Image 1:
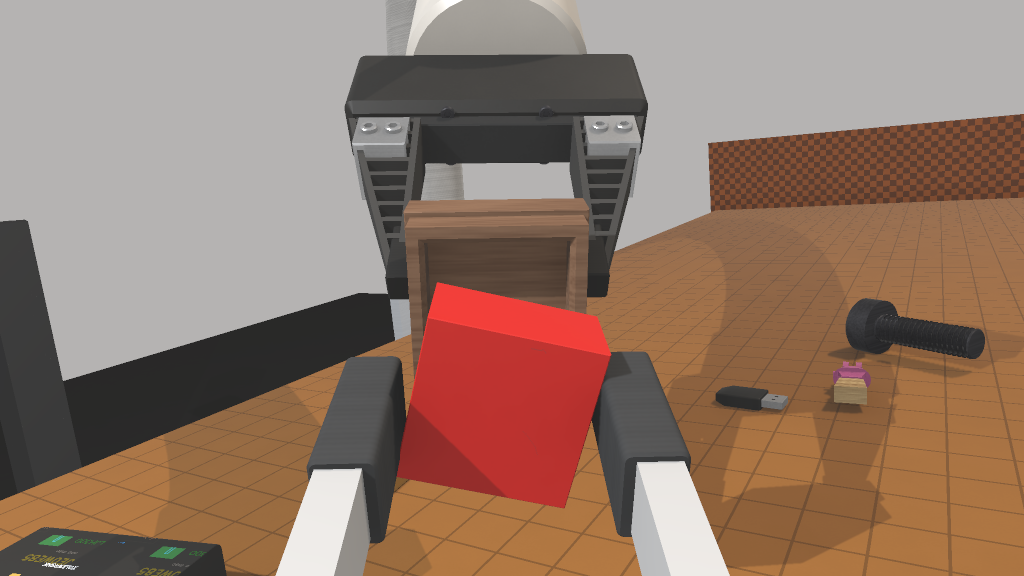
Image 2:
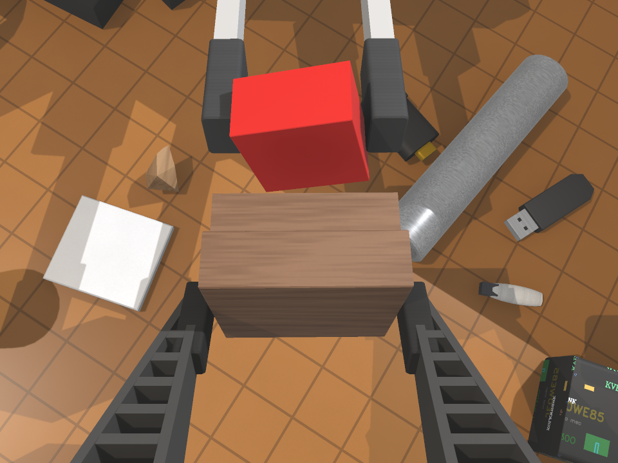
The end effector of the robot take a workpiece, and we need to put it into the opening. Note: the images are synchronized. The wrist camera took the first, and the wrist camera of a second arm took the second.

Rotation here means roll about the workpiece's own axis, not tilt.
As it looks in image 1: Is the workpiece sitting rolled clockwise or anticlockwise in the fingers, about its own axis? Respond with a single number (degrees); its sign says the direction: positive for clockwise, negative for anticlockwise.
+14

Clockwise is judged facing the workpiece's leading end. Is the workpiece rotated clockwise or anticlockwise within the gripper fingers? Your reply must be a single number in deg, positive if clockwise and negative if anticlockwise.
-14

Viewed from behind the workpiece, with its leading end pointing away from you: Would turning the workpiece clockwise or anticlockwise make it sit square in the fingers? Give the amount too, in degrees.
Anticlockwise, 14°

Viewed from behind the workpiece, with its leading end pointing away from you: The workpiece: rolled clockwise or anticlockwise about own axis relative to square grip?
Clockwise

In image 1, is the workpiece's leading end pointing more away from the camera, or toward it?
Away
